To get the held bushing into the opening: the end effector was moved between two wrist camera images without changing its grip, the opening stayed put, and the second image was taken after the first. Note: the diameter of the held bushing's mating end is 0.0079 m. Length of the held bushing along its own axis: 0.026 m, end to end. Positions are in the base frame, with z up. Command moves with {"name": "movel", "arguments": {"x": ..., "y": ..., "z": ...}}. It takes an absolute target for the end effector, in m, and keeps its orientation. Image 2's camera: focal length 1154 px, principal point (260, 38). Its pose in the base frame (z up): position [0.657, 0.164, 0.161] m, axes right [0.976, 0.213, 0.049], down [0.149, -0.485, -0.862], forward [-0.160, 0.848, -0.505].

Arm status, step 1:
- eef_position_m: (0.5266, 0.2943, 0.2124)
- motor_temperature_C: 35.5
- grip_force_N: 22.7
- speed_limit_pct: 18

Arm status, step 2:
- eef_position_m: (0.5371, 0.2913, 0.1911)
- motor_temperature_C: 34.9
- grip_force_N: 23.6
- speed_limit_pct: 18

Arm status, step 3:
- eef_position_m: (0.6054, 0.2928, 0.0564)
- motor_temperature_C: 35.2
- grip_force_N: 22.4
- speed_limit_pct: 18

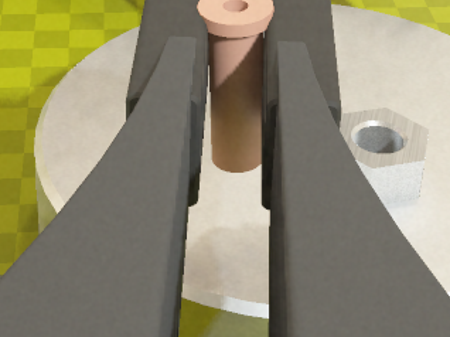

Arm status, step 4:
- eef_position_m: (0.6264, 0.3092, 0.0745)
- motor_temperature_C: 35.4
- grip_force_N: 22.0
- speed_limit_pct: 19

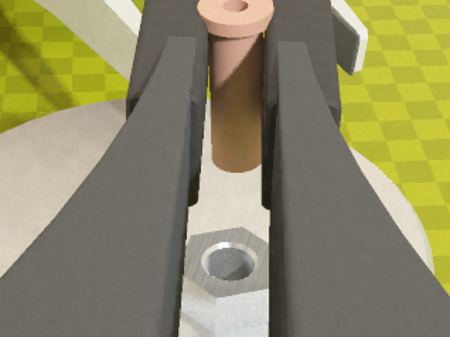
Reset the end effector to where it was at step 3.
{"name": "movel", "arguments": {"x": 0.6054, "y": 0.2928, "z": 0.0564}}

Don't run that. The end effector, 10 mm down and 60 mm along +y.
{"name": "movel", "arguments": {"x": 0.6264, "y": 0.3692, "z": 0.0645}}
